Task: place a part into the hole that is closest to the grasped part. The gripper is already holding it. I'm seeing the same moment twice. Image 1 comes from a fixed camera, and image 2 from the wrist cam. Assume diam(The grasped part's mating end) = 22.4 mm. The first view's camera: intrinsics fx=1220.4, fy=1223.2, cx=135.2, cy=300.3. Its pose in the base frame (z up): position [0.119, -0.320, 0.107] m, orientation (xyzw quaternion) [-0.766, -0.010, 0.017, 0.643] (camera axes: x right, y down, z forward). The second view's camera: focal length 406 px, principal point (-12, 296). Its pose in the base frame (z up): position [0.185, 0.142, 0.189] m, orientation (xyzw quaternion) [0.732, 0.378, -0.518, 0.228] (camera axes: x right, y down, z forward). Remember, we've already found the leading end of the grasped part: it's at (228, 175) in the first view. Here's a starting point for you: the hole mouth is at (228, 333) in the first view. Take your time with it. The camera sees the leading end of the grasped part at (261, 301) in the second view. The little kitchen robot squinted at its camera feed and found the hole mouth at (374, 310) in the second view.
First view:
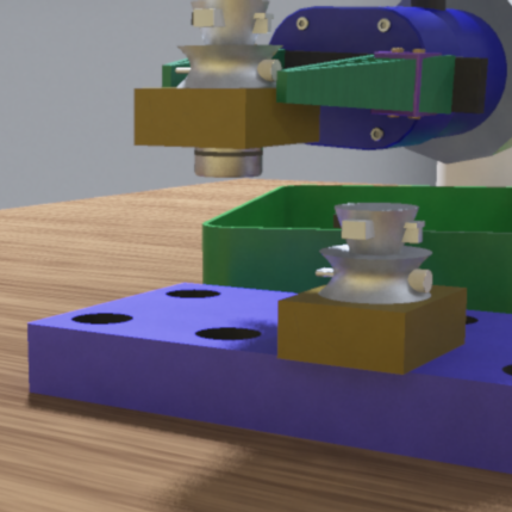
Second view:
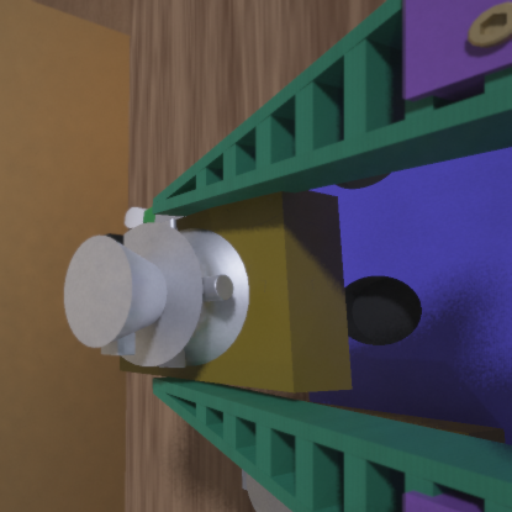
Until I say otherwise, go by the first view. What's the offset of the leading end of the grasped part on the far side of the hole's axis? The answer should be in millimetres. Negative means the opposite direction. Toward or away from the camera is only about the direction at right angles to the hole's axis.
0.1
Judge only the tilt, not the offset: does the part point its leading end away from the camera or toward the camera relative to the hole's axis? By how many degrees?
0 deg
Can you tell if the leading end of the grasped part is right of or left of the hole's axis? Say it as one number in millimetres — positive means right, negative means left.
0.1
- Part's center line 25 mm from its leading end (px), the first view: (229, 97)
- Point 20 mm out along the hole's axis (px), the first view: (228, 274)
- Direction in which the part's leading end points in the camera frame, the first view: [0.00, 0.98, 0.18]
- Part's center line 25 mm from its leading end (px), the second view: (193, 297)
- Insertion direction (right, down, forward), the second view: [0.93, 0.06, 0.36]
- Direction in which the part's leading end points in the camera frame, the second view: [0.93, 0.05, 0.36]
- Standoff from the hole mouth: 53.0 mm
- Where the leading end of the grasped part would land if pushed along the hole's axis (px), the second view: (374, 310)
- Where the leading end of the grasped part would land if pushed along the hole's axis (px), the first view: (228, 333)
